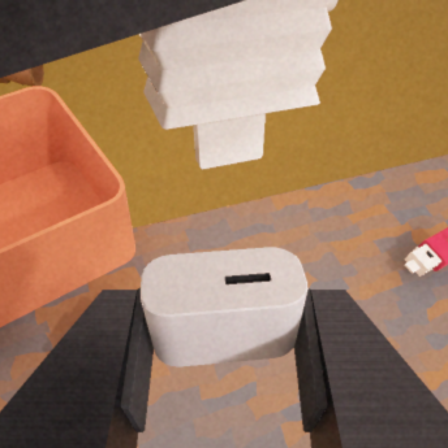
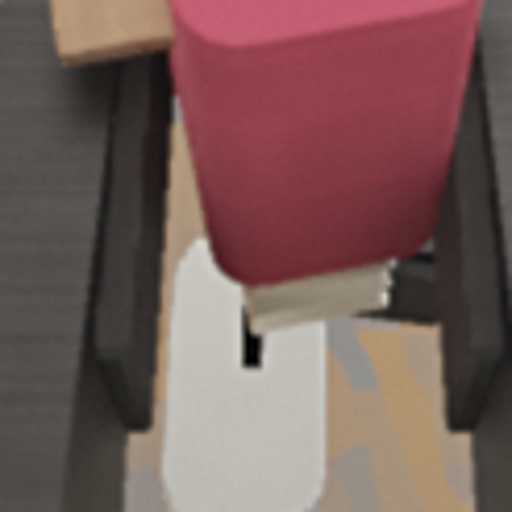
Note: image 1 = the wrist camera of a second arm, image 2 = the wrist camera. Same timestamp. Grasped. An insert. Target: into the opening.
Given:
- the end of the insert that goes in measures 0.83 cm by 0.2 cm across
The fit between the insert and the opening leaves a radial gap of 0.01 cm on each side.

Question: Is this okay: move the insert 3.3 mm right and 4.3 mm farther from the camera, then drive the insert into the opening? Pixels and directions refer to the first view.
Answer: No. Roll the insert 13° clockwise, as seen from its back end. Then make that move, and push it straight in.
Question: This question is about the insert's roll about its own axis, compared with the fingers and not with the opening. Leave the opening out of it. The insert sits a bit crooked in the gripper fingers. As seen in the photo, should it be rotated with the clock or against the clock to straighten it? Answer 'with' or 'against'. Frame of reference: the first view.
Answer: with
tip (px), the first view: [229, 160]
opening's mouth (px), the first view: [248, 278]
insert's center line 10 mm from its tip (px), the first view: [228, 73]
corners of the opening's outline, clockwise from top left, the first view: [224, 276], [269, 272], [272, 281], [225, 284]
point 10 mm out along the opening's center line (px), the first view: [250, 236]
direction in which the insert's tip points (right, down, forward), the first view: [0.02, 0.65, 0.76]
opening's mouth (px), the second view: [252, 327]
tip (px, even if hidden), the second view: [295, 256]
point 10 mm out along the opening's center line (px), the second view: [252, 289]
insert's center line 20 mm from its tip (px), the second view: [294, 139]
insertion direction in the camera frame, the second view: [-0.03, 0.57, 0.82]
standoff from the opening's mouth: 26.2 mm
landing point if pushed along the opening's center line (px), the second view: [289, 365]
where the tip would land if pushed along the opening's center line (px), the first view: [229, 295]
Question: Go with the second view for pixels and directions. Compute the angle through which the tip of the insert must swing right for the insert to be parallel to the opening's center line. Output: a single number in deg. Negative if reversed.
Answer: -1
